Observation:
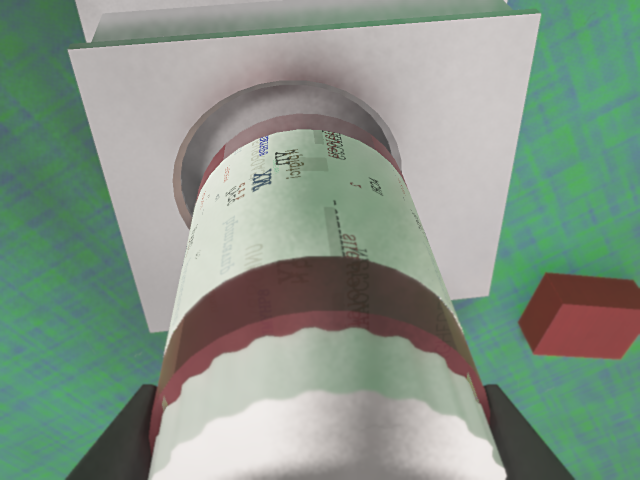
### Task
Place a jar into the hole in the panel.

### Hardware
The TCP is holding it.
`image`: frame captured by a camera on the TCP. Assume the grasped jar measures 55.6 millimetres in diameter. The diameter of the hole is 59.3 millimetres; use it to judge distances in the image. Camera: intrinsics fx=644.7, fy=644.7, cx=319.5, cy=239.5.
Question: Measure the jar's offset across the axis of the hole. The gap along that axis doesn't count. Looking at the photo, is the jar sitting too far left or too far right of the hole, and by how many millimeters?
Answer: Too far right, 2.6 mm
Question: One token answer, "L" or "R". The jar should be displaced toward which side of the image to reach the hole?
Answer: L
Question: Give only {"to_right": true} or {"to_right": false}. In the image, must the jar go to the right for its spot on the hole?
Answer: {"to_right": false}
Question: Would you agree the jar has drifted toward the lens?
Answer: No
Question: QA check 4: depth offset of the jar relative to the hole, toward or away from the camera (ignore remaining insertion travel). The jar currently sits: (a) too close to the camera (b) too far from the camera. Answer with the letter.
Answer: b
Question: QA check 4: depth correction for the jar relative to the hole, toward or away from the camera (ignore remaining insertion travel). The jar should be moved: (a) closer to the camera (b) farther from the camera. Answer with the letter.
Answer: a
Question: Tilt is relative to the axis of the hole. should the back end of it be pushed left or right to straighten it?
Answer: right
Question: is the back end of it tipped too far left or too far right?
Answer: left
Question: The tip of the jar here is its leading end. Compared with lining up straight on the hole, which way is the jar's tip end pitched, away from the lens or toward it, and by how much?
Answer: Away from the lens, 7°
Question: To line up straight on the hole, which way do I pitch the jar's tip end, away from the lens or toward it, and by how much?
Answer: Toward the lens, 7°
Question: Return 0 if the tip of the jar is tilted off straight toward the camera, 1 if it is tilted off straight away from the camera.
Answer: 1
